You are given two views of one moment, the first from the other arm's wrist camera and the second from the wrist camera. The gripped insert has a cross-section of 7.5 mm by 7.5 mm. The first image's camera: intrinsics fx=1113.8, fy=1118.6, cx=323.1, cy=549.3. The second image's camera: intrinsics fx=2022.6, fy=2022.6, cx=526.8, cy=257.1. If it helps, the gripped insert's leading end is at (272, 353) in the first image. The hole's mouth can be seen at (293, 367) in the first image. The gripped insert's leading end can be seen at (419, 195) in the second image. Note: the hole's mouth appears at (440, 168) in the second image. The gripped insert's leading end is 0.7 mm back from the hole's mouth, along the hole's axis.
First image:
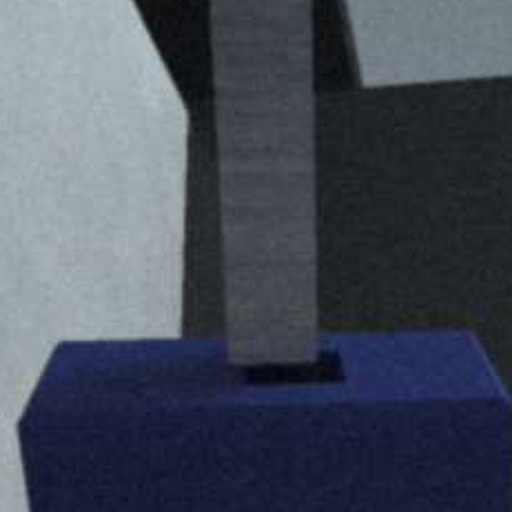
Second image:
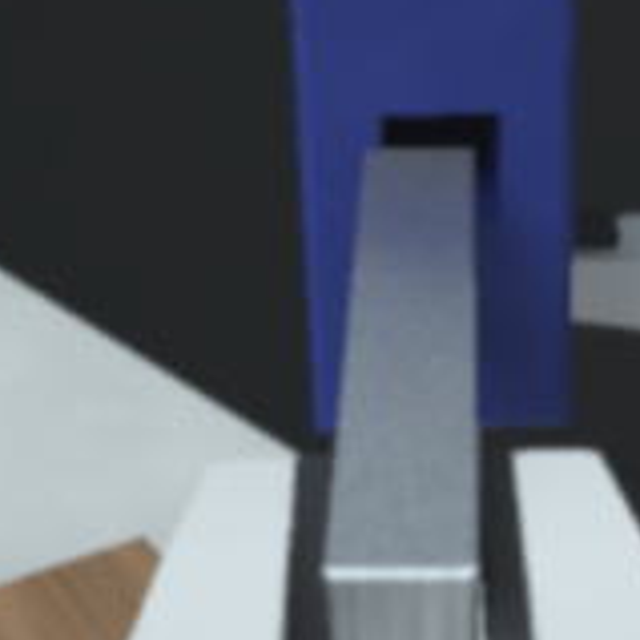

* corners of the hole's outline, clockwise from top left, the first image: (244, 352), (338, 350), (345, 382), (244, 385)
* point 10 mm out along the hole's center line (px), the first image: (290, 250)
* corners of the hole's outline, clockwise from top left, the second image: (378, 115), (500, 112), (501, 220), (382, 224)
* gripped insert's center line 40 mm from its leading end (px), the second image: (406, 523)
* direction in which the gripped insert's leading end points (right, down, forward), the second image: [-0.03, -0.46, 0.88]
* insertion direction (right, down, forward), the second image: [-0.07, -0.46, 0.88]
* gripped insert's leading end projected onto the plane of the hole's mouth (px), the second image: (419, 191)
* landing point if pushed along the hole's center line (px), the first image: (273, 361)
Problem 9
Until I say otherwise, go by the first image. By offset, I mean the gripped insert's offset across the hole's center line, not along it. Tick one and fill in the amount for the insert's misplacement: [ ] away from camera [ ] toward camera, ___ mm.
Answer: Away from camera, 1.5 mm
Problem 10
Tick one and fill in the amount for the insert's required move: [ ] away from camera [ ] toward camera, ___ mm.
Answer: Toward camera, 1.5 mm
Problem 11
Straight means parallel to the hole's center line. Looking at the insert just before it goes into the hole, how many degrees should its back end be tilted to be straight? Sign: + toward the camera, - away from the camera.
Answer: +2°
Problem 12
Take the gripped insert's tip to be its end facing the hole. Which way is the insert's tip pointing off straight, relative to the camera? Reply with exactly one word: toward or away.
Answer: toward
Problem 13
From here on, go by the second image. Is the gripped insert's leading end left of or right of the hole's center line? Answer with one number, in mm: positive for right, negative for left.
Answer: -1.6
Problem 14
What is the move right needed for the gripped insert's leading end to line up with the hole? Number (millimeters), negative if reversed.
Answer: 1.6
